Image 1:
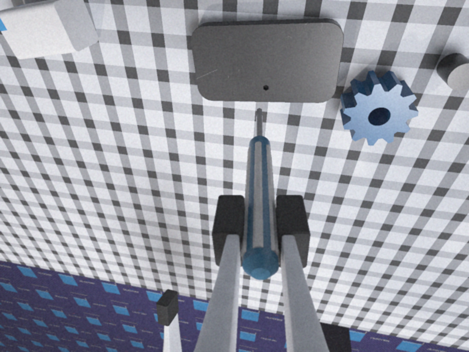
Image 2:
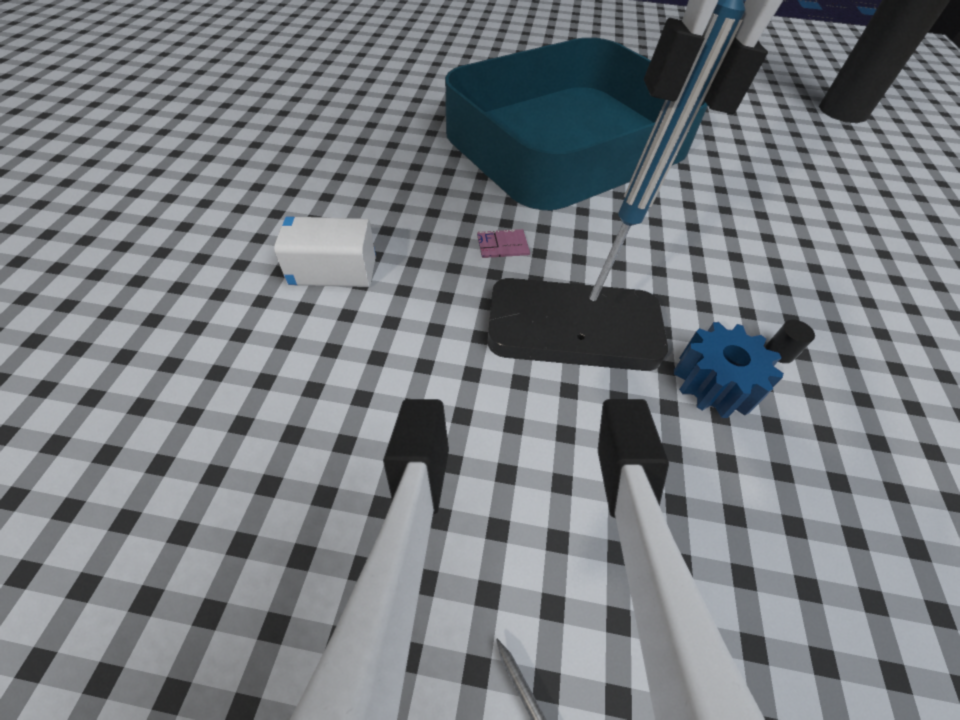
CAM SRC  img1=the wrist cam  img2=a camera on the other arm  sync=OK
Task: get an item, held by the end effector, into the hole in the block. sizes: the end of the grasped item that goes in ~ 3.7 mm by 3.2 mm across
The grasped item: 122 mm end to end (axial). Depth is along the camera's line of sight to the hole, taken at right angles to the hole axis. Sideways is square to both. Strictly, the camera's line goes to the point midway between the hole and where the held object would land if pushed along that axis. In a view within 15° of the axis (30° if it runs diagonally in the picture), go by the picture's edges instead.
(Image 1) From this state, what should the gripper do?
Tilt the item's rear end 5° left and 7° away from the camera, pivoting on its tip. Move the item 0.6 mm right and 1.8 mm towards the camera. Then guide it straight in.
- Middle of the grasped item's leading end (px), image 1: x=259, y=110
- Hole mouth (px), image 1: x=265, y=87
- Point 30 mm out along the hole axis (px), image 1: x=261, y=107
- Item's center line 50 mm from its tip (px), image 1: x=259, y=149
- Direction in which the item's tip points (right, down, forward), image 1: [0.07, -0.55, 0.83]
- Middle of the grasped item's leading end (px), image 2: x=592, y=298
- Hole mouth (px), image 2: x=580, y=336
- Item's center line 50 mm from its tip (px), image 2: x=634, y=208
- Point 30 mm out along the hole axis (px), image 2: x=593, y=298
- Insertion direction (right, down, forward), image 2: [-0.04, 0.59, 0.80]
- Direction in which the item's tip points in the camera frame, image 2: [-0.17, 0.65, 0.74]
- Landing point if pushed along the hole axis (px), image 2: x=579, y=339
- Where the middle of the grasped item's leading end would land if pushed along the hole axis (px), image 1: x=264, y=89
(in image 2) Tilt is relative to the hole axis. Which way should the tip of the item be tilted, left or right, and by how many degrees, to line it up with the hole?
Right, 5 degrees
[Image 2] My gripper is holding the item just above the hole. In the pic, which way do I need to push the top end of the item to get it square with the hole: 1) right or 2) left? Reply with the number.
2
